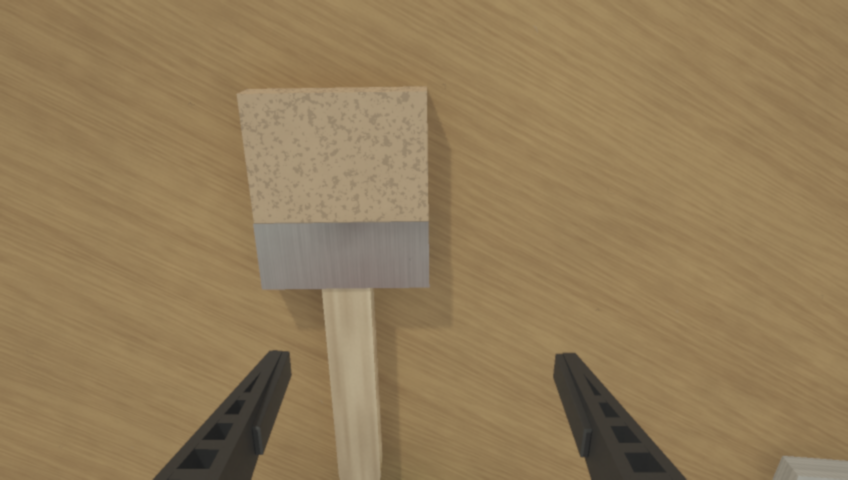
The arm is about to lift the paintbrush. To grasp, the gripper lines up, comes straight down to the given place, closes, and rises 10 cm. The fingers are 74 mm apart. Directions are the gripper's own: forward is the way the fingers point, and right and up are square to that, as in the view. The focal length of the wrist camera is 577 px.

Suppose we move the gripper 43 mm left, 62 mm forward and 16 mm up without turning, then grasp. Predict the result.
A finger hits the paintbrush on the way in.

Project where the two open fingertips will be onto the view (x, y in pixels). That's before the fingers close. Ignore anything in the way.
(209, 228) and (408, 229)

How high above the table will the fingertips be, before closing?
5 mm

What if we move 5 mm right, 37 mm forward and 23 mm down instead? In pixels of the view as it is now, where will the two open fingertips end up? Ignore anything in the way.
(332, 358) and (540, 359)

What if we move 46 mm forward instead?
(318, 288) and (527, 290)
